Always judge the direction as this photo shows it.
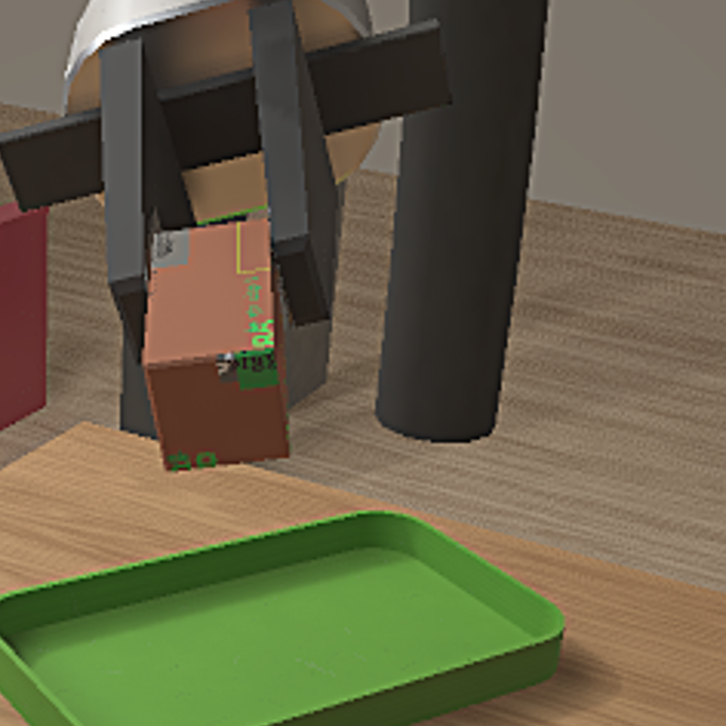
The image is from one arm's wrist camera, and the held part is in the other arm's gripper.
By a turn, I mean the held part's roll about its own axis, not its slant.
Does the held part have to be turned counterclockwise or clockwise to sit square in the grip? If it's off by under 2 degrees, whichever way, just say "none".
counterclockwise
